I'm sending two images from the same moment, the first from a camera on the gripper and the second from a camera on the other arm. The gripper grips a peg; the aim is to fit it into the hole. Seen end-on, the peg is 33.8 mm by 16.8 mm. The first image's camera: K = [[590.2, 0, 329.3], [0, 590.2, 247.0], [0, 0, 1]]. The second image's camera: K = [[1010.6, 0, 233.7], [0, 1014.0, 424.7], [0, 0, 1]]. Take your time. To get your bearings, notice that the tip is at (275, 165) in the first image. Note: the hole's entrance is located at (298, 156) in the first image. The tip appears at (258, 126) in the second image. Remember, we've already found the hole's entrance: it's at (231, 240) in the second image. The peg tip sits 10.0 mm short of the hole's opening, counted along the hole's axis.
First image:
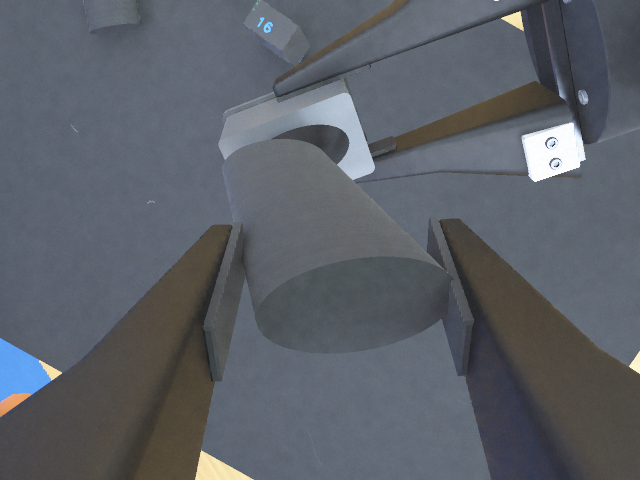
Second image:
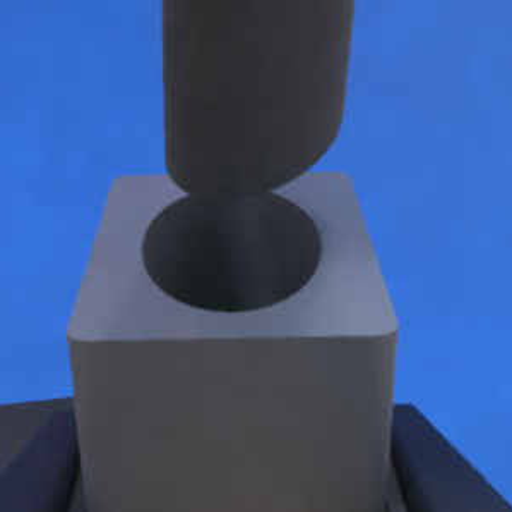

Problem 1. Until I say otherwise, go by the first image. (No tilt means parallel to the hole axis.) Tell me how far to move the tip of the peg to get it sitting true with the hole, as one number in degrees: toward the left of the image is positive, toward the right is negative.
-8.3°

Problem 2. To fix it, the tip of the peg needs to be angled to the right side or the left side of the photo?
It needs to be angled to the right side.

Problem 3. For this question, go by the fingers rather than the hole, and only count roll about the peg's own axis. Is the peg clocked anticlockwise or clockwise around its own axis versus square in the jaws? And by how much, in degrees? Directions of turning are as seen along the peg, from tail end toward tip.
0.9 degrees anticlockwise

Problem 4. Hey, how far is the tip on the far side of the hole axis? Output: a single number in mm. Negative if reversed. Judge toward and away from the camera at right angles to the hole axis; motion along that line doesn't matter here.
-0.5

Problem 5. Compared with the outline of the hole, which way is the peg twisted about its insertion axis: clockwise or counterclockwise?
It's twisted clockwise.

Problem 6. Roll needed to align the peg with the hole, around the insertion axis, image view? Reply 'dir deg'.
ccw 18.3
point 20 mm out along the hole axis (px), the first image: (300, 177)
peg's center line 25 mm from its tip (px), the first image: (287, 185)
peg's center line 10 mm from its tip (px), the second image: (262, 31)
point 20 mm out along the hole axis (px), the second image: (227, 40)
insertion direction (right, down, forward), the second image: [0.02, 0.86, 0.52]
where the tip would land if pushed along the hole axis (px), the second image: (258, 217)
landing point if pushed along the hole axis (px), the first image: (275, 155)
